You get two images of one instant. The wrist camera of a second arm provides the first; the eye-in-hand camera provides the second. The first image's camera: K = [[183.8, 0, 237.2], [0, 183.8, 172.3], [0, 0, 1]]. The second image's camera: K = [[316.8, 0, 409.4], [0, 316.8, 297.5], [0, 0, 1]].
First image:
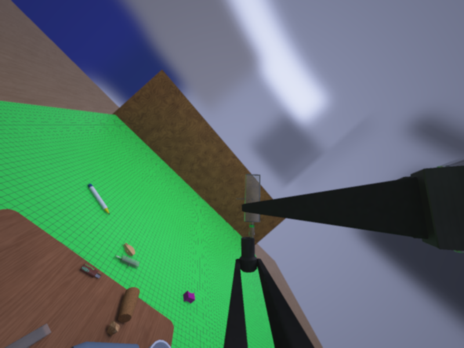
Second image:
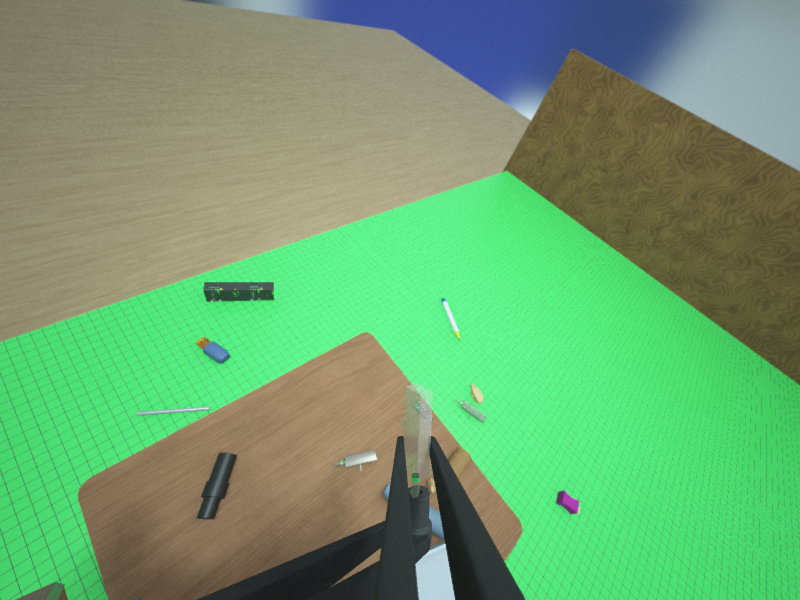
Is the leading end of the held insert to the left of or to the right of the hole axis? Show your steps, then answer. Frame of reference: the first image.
Tip at (251, 237), hole at (247, 237)
Gap along the axis ≈ 0.6 mm
Pushed straight in, it lands at (251, 238)
Its miss has a component of 3.9 px right
Scale that way ≈ 1.27 px/mm
Offset = 3.9 / 1.27 = 3.1 mm
Answer: Right
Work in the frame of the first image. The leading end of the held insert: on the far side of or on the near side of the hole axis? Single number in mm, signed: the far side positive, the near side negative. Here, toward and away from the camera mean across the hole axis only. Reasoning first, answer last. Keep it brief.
The first image: tip at (251, 237), hole at (247, 237)
The second image: tip at (414, 496), hole at (418, 491)
Let g be the gap along the axis, d the offset away from the first image's camera, and s the offset to the right in the first image
s ≈ 3.0 mm
In the first image it looks 0.0 mm out along the axis: 0.99 g + 0.16 d = 0.0
In the second image it looks -1.5 mm across the axis (right is positive): 0.87 d + 0.49 s = -1.5
Solving: g = 0.6 mm, d = -3.4 mm
Answer: -3.4
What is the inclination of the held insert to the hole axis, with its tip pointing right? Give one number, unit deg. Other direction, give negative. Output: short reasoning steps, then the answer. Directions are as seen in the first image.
Tip at (251, 237)
30 mm back along its center line: (252, 199)
If it were straight, that would be at (250, 199)
The difference has a component of 1.6 px right
At about 1.24 px/mm, that's 1.6 / 1.24 = 1.3 mm
Its back end leans asin(1.3 / 30) = 2° that way, so its tip points left
Answer: -2
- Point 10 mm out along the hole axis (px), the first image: (247, 224)
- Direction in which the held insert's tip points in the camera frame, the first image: [-0.03, 0.99, -0.16]
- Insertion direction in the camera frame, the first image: [0.01, 0.98, -0.18]
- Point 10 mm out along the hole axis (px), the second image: (418, 470)
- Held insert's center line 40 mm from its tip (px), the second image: (418, 410)
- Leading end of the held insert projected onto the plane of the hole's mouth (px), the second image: (414, 497)
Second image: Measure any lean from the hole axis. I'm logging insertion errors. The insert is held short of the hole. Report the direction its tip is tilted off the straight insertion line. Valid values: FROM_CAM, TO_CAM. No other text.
FROM_CAM
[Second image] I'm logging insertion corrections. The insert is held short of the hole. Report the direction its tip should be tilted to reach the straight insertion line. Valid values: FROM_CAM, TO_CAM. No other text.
TO_CAM
